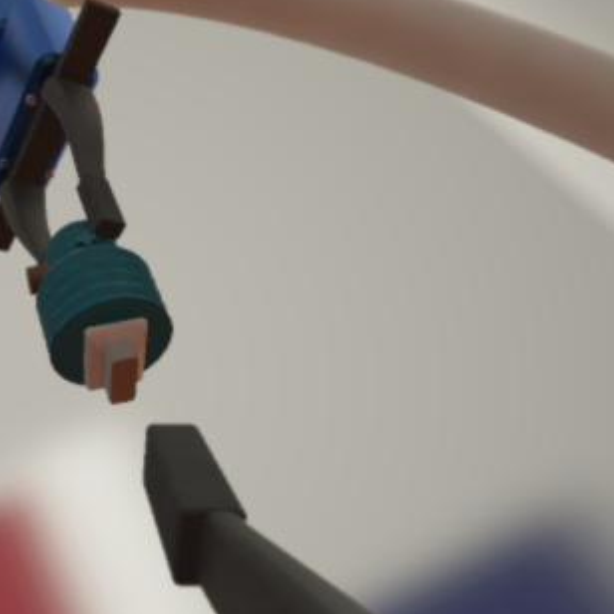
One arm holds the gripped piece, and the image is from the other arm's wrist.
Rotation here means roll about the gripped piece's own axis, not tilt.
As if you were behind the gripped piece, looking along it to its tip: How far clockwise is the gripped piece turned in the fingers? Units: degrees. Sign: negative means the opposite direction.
+27

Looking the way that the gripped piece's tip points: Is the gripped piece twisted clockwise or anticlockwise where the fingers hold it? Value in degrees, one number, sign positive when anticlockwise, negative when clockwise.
-27

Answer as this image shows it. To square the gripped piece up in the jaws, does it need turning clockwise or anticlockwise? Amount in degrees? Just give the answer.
clockwise, 27°

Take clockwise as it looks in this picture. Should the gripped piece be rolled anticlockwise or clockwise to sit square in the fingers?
clockwise
